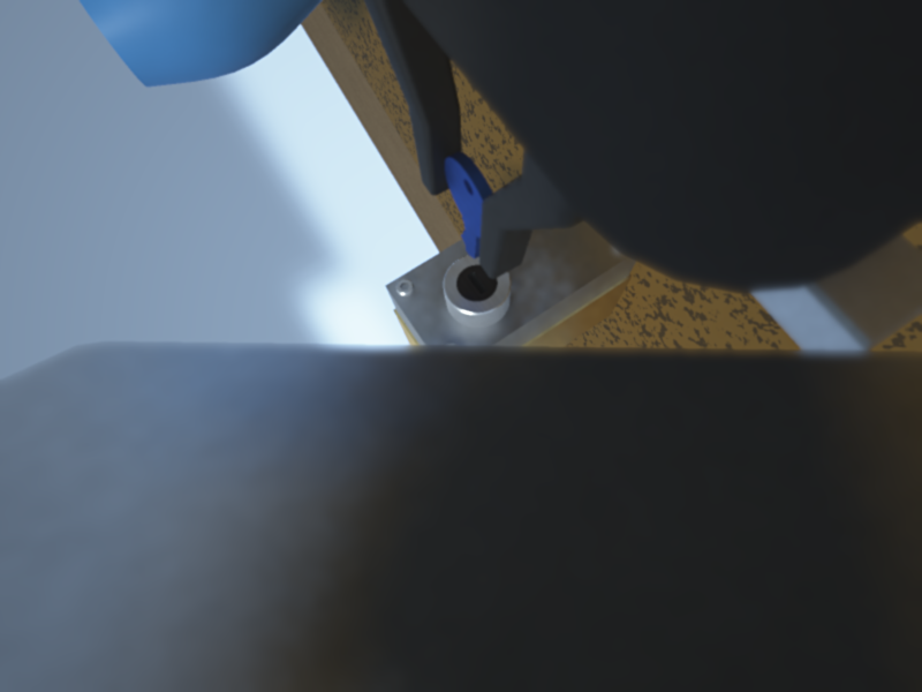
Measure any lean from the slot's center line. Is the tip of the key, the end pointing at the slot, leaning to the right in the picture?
No
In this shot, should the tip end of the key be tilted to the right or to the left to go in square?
It should be tilted to the right.
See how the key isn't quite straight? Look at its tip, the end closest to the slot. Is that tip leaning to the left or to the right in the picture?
Left
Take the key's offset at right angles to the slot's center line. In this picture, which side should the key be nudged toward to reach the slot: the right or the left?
It should be nudged toward the right.
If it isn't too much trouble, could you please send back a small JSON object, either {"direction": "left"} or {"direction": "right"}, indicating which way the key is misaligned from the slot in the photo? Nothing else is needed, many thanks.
{"direction": "left"}
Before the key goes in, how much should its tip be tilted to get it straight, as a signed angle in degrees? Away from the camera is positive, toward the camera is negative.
-8°
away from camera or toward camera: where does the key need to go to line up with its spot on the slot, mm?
toward camera, 2 mm
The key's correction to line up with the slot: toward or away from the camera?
Toward
